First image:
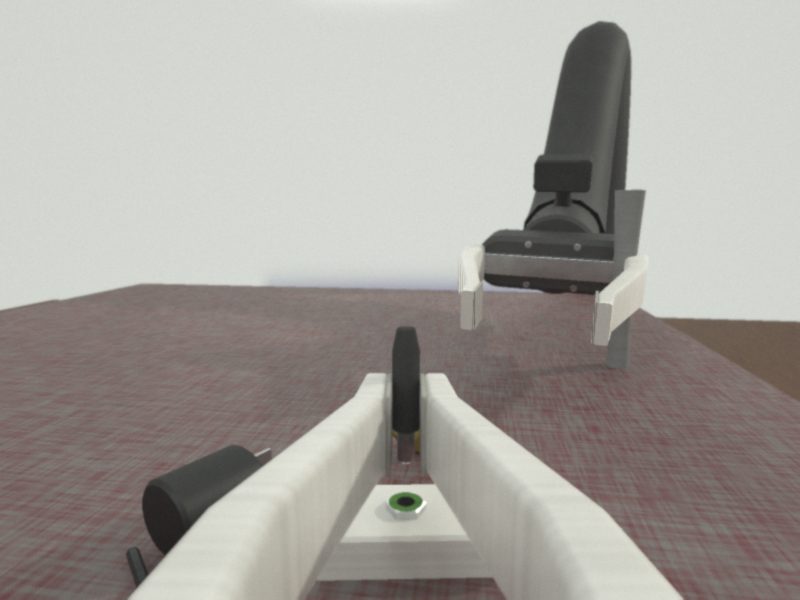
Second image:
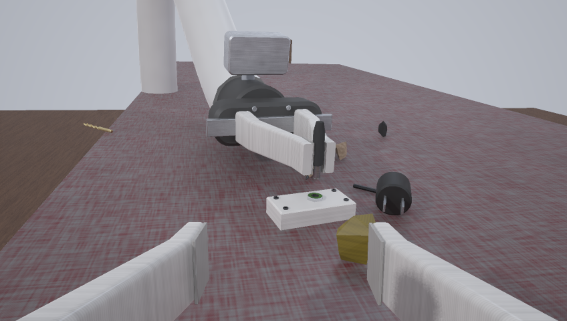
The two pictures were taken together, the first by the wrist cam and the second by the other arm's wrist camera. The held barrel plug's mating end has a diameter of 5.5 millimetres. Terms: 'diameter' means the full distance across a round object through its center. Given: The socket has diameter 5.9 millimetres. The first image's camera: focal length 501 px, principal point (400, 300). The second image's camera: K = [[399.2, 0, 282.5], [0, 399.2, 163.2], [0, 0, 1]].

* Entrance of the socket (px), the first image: (405, 501)
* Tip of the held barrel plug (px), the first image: (405, 460)
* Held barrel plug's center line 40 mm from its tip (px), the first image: (406, 335)
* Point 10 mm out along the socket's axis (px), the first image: (405, 472)
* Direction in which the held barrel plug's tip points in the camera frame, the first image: [0.00, 0.99, 0.17]
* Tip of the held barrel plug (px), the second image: (316, 178)
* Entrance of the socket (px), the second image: (315, 195)
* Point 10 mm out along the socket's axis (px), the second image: (315, 183)
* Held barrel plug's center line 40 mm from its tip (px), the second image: (319, 124)
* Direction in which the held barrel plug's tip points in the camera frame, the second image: [-0.03, 0.95, 0.32]
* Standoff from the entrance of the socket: 13.7 mm
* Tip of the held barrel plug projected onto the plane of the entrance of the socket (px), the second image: (315, 195)
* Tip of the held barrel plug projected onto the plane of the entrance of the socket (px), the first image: (405, 501)
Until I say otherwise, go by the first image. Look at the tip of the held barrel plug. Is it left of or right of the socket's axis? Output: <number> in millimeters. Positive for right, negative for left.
0.0
